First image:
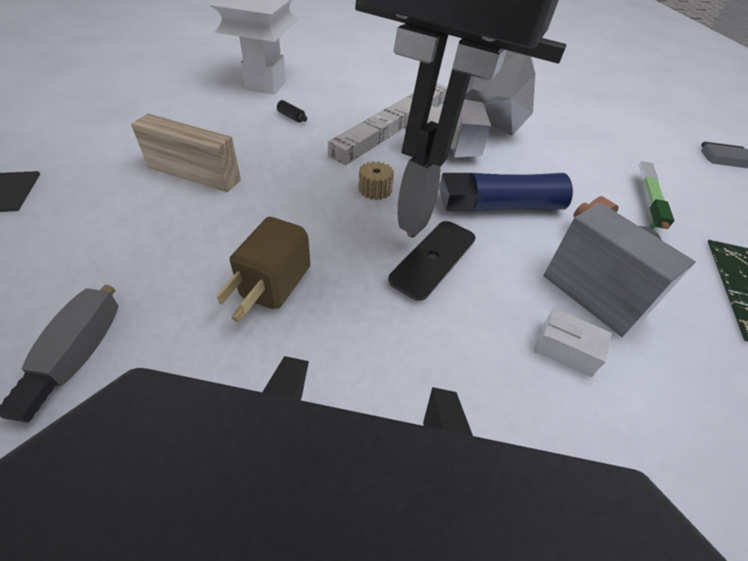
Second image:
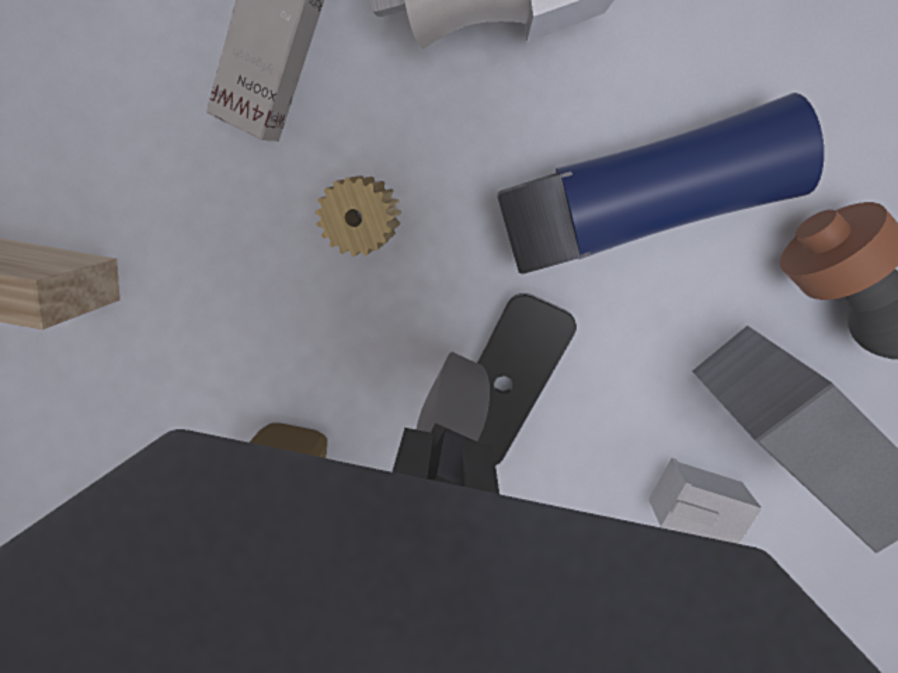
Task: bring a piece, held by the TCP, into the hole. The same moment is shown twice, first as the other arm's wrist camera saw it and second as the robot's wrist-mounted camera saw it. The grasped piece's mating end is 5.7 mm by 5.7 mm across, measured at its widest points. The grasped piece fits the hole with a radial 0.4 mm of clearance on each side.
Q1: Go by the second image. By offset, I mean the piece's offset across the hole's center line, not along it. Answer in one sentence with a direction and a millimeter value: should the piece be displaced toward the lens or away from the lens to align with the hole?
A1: It should be displaced 8.2 mm away from the lens.

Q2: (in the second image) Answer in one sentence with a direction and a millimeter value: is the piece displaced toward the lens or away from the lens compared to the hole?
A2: It is displaced 8.2 mm toward the lens.
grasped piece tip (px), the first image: (411, 234)
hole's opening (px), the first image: (433, 254)
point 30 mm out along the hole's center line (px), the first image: (442, 214)
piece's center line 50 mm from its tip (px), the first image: (424, 160)
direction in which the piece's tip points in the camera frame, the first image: [-0.06, 0.67, 0.74]
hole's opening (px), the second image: (503, 385)
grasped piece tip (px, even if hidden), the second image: (460, 366)
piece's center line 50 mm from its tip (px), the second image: (446, 449)
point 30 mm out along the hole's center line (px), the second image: (504, 430)
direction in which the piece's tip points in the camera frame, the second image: [0.08, -0.32, 0.94]
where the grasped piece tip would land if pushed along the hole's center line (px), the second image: (461, 361)
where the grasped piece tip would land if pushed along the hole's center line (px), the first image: (410, 239)

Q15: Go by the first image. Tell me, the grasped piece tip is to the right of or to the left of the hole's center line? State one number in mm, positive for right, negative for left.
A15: -14.9
